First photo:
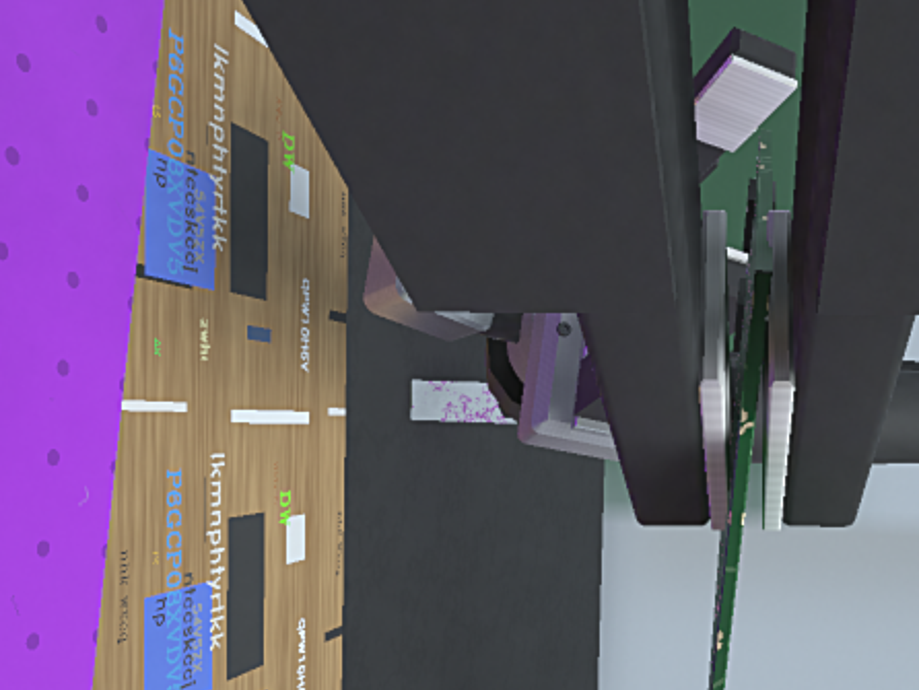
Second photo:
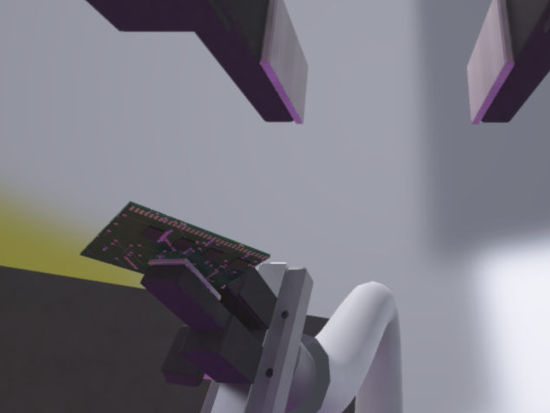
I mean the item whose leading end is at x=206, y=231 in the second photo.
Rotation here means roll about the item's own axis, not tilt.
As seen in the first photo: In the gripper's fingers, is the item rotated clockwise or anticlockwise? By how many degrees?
5 degrees clockwise

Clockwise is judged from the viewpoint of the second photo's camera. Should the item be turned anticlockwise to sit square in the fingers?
no
